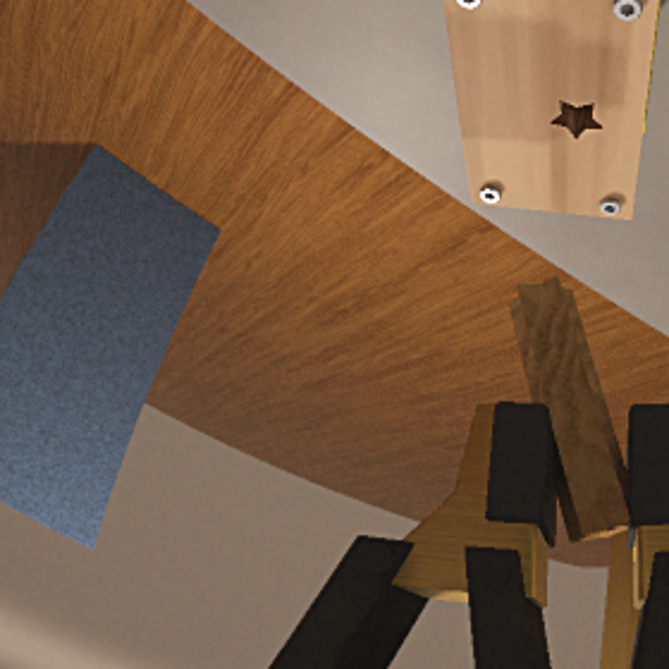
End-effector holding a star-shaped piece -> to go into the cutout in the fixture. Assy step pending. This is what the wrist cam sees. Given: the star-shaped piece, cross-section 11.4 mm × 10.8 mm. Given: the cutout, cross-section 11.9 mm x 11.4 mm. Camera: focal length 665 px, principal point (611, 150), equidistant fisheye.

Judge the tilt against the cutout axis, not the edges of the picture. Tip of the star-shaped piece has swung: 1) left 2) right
1
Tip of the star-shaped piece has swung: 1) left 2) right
1
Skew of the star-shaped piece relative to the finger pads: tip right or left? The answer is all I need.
left
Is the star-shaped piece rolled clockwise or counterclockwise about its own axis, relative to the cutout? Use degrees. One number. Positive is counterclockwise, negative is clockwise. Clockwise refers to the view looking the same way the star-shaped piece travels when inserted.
+3
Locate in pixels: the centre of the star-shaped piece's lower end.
(539, 291)
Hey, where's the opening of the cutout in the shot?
(576, 119)
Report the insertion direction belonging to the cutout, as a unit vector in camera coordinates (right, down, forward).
[0.08, -0.72, 0.69]
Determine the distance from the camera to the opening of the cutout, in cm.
14.2 cm
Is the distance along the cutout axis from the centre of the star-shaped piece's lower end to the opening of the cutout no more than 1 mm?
no
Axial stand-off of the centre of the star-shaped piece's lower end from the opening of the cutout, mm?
43 mm
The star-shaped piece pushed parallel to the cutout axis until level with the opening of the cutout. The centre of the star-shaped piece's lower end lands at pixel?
(570, 117)
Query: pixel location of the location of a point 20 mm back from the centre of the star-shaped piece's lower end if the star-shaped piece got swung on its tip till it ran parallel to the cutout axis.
(521, 398)
